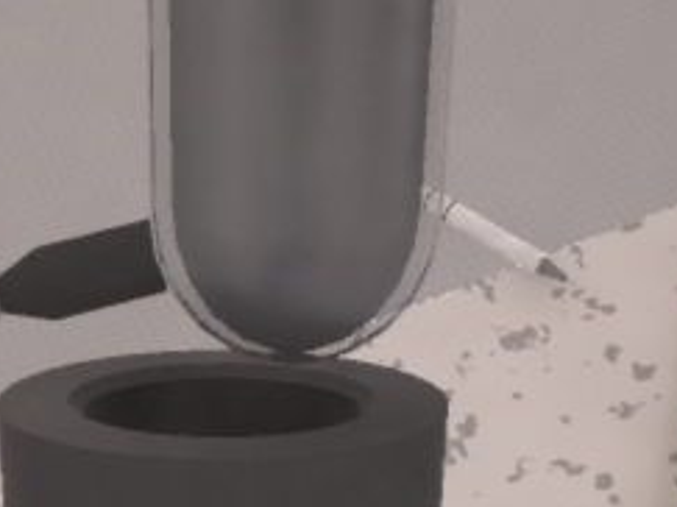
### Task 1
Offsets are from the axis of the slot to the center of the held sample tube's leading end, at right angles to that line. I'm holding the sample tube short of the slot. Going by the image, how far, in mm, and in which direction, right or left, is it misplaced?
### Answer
5 mm, right
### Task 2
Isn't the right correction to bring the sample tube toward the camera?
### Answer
No
